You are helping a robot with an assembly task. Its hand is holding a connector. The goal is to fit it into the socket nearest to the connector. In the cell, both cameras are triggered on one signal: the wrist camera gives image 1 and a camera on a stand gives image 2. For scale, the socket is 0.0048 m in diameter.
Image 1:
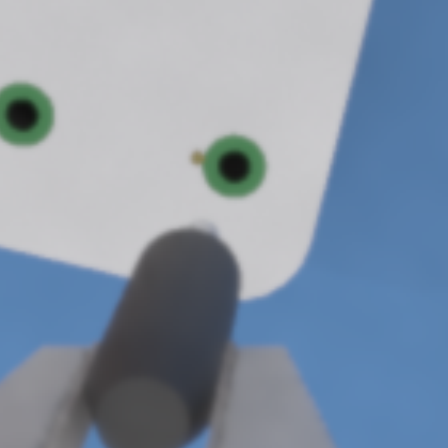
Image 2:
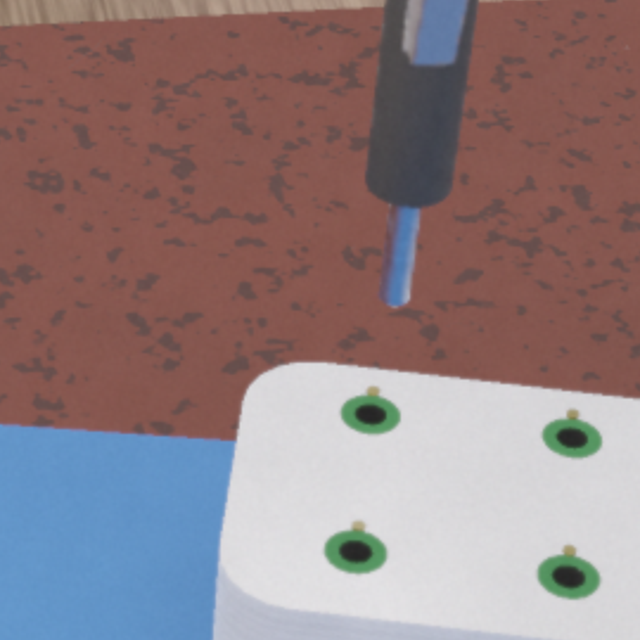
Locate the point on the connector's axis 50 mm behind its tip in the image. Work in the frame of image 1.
(152, 390)
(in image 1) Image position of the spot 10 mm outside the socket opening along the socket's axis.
(229, 182)
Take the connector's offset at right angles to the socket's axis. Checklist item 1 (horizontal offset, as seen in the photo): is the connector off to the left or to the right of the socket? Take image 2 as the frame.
Right
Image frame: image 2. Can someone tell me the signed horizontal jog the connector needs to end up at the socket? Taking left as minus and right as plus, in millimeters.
-1 mm
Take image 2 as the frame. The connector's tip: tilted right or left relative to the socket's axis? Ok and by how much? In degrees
0.0°
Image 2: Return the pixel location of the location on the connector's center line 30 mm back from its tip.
(419, 98)
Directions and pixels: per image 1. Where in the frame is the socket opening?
(234, 166)
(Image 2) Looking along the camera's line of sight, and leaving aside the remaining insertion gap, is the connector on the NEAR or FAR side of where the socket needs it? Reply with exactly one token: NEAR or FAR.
FAR
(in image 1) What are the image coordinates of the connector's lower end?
(202, 235)
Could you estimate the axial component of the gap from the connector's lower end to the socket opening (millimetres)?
43 mm
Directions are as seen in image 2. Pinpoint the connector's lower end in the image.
(393, 299)
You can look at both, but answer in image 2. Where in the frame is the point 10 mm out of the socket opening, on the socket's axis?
(362, 498)
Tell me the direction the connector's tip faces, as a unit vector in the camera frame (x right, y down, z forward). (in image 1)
[0.00, -0.23, 0.97]
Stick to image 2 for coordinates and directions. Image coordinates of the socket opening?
(355, 552)
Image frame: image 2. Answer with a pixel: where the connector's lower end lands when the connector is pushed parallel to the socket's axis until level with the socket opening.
(361, 546)
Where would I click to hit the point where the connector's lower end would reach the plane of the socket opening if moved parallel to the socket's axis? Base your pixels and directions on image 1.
(226, 159)
